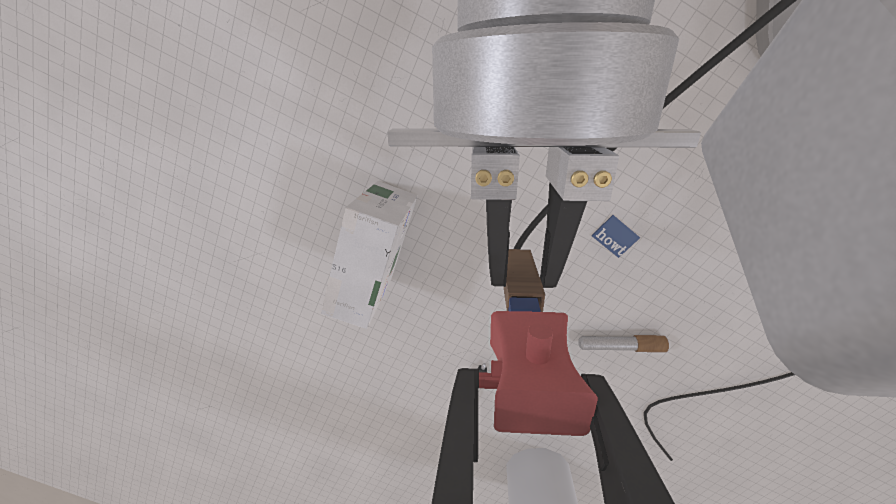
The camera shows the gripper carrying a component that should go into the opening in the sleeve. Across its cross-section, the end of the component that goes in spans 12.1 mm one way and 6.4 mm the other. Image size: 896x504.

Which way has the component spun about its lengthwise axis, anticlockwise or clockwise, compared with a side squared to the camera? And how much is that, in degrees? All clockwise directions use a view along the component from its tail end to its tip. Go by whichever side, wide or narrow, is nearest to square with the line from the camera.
Clockwise, 12.3°
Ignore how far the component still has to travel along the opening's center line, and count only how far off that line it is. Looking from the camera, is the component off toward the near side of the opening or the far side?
Near side
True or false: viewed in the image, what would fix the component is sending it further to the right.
True
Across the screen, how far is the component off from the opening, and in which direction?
1.3 mm to the left
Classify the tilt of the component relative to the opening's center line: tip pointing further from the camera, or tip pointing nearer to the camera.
Nearer
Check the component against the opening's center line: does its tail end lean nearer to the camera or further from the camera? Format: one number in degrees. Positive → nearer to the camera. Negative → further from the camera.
-1.9
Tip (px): [522, 303]
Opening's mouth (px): [525, 303]
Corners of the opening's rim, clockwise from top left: [511, 296], [541, 297], [539, 311], [510, 310]
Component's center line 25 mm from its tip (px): [530, 342]
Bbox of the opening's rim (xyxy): [510, 296, 541, 311]
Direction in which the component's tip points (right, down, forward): [0.08, -0.46, 0.88]
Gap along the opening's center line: 1.3 mm
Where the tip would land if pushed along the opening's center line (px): [522, 301]
